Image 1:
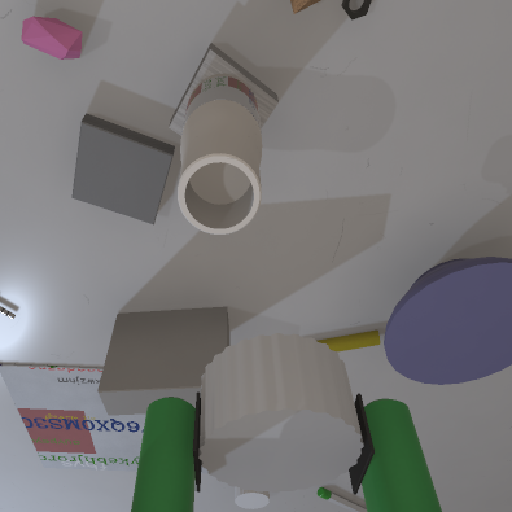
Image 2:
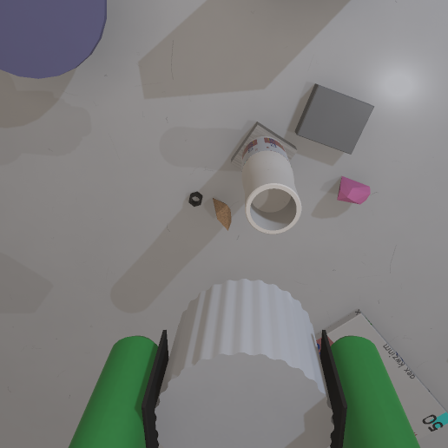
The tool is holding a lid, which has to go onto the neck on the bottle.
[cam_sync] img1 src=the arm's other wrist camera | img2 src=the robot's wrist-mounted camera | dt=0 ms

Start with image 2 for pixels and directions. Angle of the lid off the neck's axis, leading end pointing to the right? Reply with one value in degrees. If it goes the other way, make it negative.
1

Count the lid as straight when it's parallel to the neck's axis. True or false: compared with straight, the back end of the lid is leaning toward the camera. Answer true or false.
true

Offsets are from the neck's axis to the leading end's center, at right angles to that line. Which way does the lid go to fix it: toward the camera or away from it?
Away from the camera, 8.9 mm.

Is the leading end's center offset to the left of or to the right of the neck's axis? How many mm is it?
left, 13.1 mm

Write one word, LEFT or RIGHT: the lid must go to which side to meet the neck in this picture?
RIGHT

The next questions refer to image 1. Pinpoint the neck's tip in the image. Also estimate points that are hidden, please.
[219, 197]

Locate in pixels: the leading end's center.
[273, 384]

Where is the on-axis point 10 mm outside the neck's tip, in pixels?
[218, 212]

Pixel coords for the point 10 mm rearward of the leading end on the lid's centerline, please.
[276, 420]

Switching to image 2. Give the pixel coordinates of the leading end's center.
[245, 338]

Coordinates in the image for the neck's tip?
[273, 209]

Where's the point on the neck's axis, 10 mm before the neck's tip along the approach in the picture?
[275, 221]

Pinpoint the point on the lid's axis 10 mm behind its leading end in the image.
[244, 378]

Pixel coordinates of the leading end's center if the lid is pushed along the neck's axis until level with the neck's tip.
[244, 195]

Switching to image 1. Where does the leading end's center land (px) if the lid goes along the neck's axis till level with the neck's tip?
[260, 218]
